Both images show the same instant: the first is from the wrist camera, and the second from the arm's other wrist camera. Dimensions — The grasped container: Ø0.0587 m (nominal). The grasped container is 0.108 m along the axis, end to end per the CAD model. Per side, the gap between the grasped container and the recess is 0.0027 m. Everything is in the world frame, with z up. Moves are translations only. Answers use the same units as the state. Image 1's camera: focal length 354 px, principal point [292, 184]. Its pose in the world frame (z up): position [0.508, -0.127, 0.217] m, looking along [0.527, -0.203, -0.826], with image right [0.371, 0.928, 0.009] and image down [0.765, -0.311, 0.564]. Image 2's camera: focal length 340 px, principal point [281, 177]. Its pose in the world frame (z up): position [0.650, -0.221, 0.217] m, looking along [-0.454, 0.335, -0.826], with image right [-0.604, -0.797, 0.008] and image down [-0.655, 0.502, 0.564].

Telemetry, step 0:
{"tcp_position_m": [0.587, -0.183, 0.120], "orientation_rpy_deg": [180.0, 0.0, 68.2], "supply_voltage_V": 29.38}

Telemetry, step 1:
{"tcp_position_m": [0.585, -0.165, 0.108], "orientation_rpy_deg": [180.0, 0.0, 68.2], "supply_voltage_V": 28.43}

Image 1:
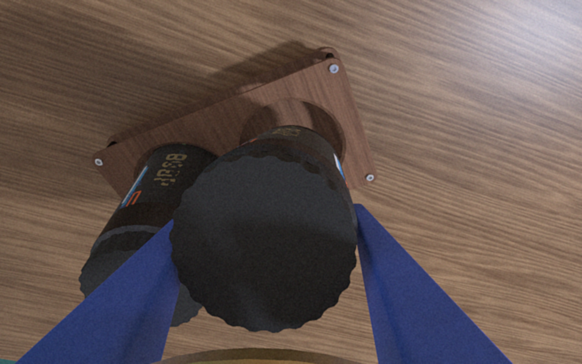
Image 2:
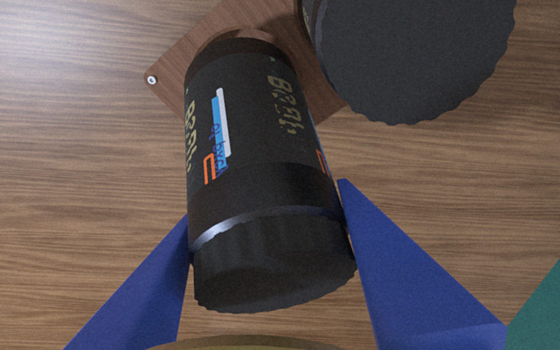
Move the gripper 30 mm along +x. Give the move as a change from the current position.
[0.030, 0.000, 0.000]
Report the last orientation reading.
[180.0, 0.0, 68.2]
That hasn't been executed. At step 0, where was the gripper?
[0.587, -0.183, 0.120]
